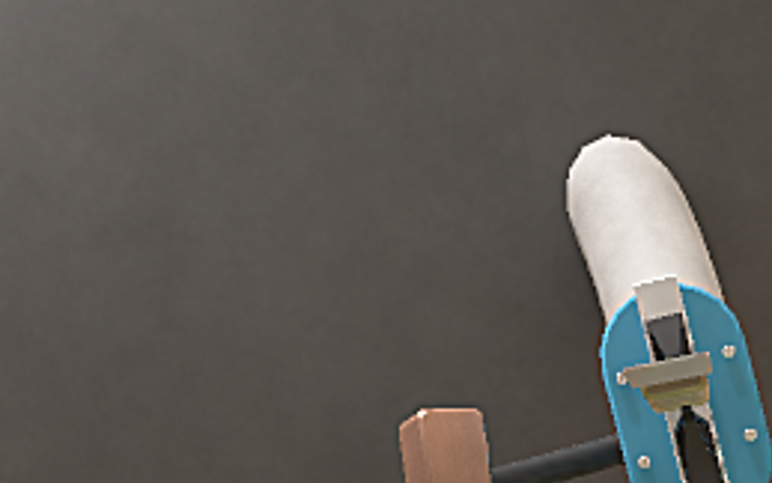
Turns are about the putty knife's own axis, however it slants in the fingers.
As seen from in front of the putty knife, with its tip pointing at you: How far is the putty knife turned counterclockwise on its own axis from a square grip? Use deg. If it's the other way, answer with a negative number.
-3
